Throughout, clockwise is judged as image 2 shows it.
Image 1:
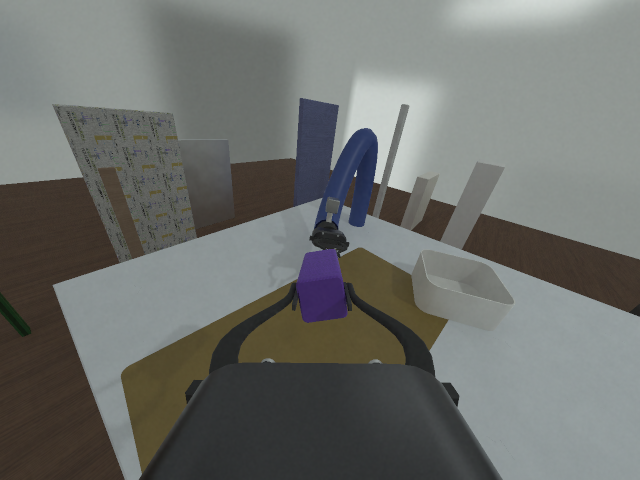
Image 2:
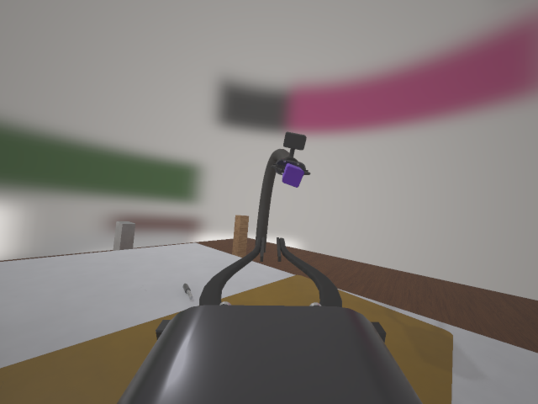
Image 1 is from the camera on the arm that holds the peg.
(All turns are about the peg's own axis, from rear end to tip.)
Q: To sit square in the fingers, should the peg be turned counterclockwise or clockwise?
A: counterclockwise
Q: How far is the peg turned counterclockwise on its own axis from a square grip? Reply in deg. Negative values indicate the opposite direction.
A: -9.2
